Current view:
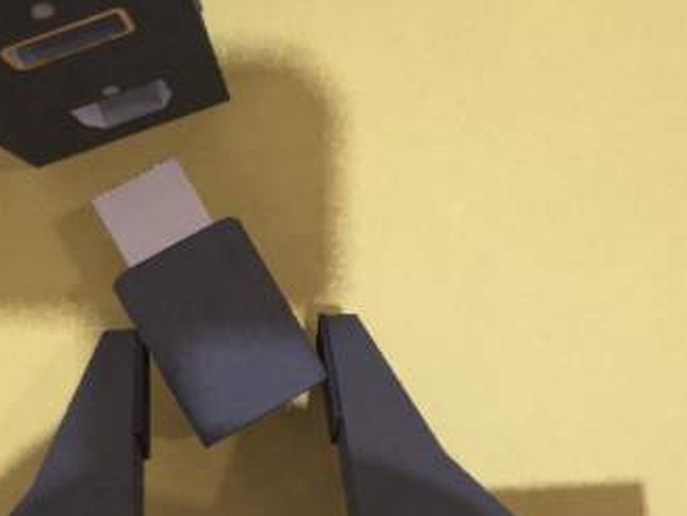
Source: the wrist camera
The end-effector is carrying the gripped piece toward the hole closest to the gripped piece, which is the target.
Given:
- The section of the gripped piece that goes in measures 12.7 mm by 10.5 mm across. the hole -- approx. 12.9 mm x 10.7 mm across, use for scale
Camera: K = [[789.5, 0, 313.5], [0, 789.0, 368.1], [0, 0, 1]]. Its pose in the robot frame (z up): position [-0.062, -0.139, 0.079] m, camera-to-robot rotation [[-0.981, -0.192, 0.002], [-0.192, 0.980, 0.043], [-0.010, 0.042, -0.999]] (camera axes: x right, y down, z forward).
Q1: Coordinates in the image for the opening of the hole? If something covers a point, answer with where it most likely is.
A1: (126, 107)

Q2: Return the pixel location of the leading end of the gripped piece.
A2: (138, 189)

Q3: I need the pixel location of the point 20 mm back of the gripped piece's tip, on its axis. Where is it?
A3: (208, 310)

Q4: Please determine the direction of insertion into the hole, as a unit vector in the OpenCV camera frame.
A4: [-0.33, -0.94, -0.04]

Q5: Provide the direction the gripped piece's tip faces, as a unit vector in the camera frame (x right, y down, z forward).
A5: [-0.50, -0.86, 0.04]

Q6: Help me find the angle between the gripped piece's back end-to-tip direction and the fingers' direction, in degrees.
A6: 37

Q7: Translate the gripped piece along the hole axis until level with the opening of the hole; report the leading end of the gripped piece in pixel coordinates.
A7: (112, 116)

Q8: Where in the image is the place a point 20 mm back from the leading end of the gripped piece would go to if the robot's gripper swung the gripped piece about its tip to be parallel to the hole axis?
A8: (184, 322)

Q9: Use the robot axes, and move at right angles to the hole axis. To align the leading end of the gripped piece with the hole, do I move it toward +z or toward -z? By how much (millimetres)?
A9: 1.6 mm +z

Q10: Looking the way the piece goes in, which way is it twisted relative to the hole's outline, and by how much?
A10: Clockwise, 8°

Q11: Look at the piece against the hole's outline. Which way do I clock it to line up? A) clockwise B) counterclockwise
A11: B

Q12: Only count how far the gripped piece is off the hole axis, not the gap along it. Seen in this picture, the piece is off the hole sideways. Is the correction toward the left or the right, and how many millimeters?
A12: Toward the right, 2.2 mm

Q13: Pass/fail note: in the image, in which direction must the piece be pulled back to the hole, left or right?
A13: Right

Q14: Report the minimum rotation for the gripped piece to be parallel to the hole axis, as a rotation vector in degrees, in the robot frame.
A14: [-4, -2, -11]

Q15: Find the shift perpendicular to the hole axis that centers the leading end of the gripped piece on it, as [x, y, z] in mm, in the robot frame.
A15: [-2.1, -1.2, 1.6]

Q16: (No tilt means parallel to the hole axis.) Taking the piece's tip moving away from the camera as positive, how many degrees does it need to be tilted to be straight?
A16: -6°

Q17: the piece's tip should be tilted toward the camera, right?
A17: yes

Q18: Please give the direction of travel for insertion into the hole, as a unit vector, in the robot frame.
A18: [0.50, -0.87, 0.00]

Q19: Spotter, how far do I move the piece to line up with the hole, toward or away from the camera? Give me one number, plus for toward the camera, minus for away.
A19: +1.9 mm

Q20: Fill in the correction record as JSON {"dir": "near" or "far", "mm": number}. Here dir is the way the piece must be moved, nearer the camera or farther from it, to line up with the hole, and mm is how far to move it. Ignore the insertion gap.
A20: {"dir": "near", "mm": 1.9}
